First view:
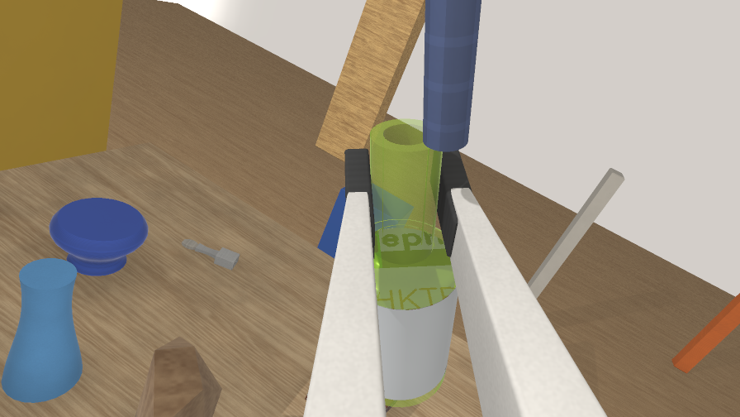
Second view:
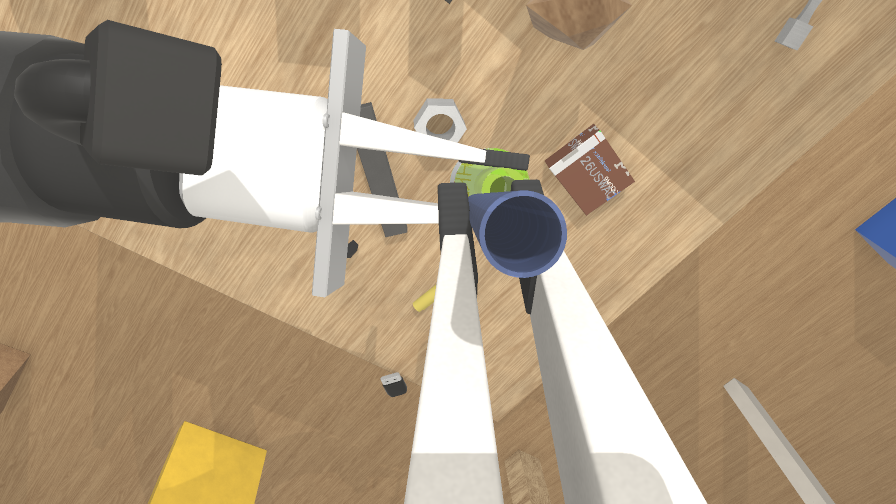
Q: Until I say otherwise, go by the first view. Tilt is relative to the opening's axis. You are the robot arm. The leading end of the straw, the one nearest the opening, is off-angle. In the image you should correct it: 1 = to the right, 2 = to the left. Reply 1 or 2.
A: 2
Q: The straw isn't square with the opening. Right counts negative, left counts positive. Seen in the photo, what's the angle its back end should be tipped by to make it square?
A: -2°
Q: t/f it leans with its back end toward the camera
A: true
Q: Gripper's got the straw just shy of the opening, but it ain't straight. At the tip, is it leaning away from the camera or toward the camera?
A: Away
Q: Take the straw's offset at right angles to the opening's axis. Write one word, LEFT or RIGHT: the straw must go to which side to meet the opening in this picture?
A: LEFT
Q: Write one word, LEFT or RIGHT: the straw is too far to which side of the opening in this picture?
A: RIGHT
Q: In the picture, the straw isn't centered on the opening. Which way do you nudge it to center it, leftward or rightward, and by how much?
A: Leftward, 8.0 mm
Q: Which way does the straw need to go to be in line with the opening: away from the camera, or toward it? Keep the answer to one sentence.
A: It needs to go away from the camera.
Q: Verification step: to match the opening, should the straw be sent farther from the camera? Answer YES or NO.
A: YES
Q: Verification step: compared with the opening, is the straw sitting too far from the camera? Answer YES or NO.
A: NO
